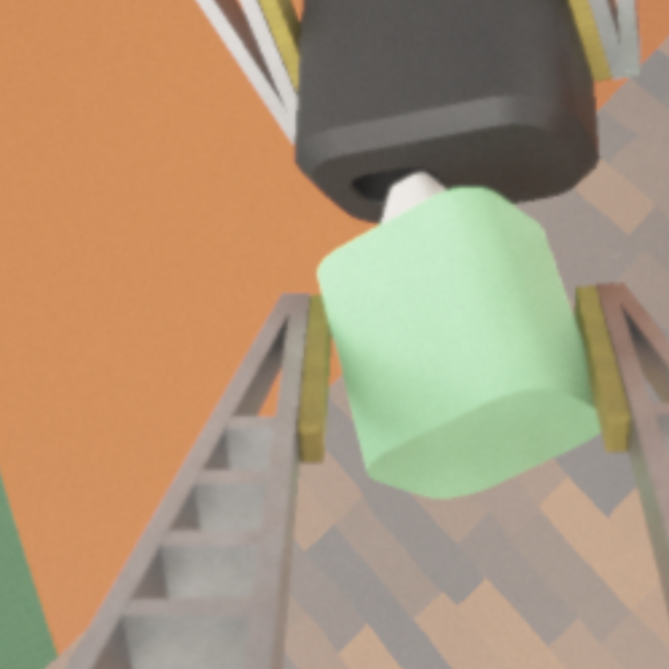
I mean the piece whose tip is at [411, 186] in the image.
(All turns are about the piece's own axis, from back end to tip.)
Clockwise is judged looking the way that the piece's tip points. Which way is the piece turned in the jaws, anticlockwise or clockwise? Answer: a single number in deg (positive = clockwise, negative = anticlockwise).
-32

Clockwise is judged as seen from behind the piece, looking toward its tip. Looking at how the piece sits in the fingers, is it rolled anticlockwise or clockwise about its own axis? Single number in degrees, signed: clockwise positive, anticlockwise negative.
-32

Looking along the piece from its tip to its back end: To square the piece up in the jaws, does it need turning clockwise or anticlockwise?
Anticlockwise
